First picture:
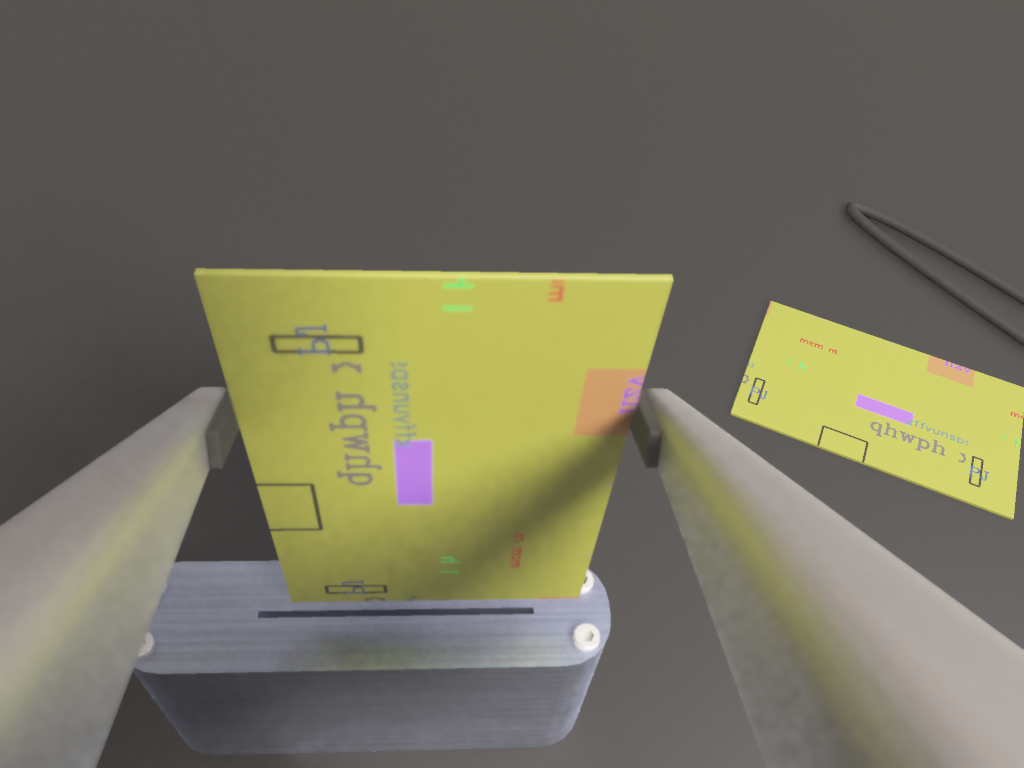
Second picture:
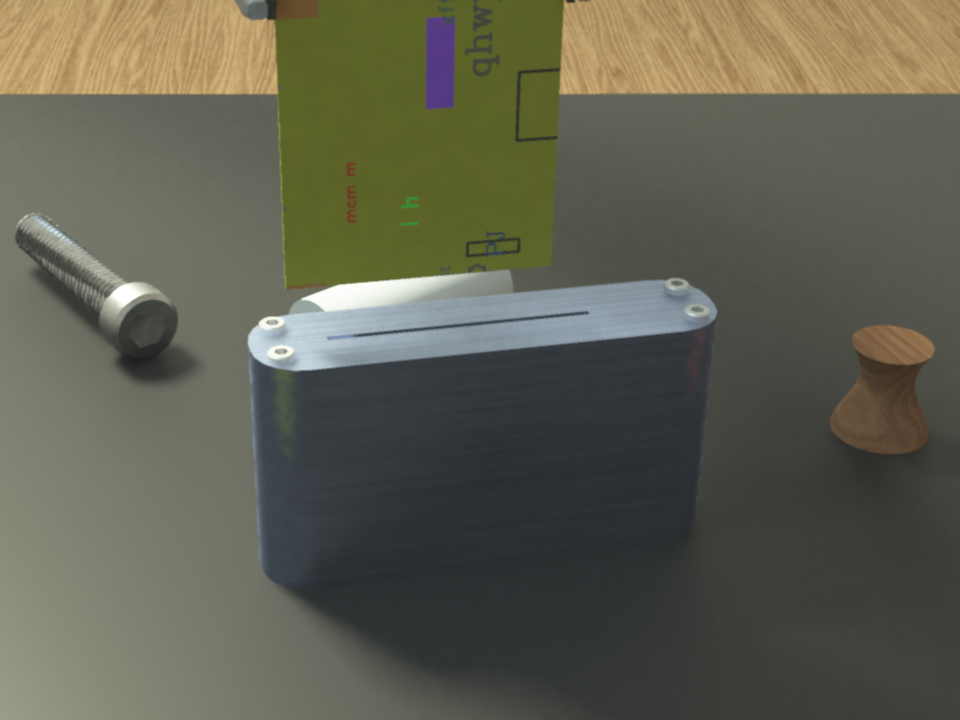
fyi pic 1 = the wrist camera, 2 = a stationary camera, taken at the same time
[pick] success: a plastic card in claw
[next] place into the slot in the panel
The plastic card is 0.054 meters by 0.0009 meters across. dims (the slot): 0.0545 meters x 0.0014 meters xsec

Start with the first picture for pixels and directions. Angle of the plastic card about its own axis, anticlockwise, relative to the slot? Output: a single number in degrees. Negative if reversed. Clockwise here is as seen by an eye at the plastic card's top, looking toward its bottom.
0
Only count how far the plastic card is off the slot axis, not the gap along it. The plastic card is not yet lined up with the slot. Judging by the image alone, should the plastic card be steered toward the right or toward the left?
Toward the left
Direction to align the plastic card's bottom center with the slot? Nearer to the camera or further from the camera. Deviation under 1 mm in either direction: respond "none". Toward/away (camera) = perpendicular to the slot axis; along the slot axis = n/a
Further
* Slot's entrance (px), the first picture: [397, 612]
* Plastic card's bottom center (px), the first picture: [437, 598]
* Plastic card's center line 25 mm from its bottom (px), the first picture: [437, 534]
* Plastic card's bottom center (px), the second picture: [420, 277]
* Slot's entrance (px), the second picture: [460, 325]
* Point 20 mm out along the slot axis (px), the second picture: [461, 235]
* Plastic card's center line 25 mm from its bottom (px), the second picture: [420, 160]
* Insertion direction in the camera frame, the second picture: [-0.02, 0.87, 0.49]
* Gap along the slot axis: 10.7 mm
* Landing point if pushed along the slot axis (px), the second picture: [420, 324]
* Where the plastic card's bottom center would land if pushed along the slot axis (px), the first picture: [437, 621]
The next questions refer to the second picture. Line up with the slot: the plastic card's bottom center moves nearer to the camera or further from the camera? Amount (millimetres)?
Nearer, 0.2 mm
